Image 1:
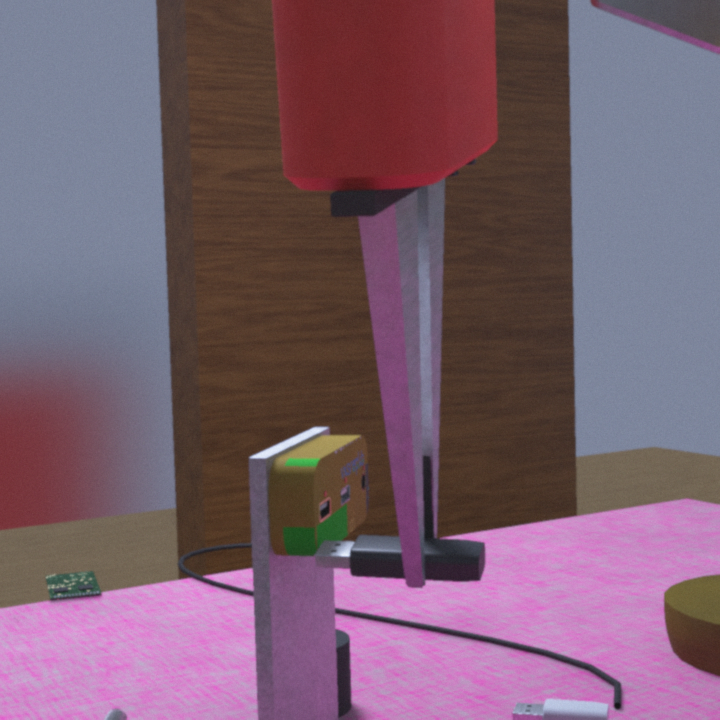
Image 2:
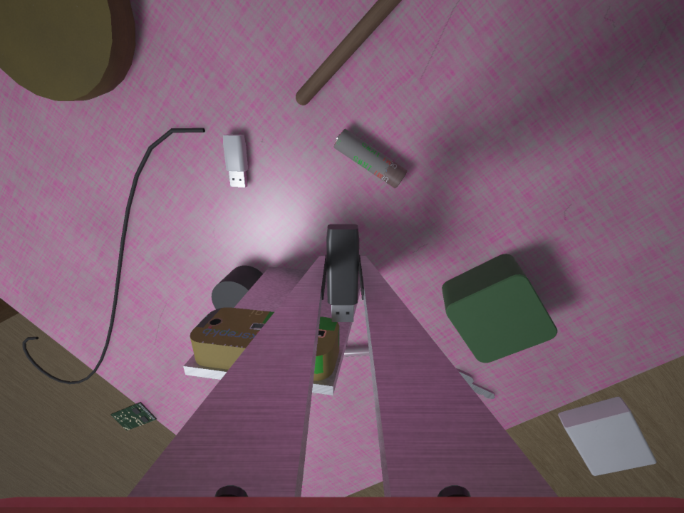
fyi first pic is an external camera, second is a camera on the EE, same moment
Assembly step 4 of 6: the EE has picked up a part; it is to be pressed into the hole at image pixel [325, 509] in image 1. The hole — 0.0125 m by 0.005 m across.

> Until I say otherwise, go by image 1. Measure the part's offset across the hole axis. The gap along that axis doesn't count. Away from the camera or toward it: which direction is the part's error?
Toward the camera.
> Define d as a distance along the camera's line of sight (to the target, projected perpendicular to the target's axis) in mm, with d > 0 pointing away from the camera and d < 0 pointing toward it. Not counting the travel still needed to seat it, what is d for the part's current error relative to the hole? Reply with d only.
-11.0
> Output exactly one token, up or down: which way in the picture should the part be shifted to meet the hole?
up
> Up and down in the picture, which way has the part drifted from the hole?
Down
